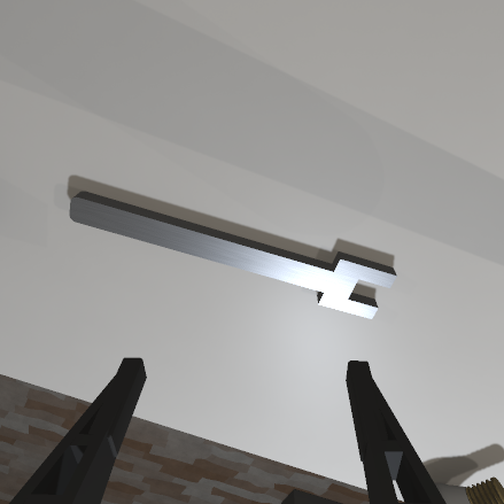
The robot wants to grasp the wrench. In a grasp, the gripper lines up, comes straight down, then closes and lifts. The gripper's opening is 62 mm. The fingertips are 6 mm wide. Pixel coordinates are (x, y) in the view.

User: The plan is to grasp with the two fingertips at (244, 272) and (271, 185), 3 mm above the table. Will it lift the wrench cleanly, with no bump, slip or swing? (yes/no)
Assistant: yes
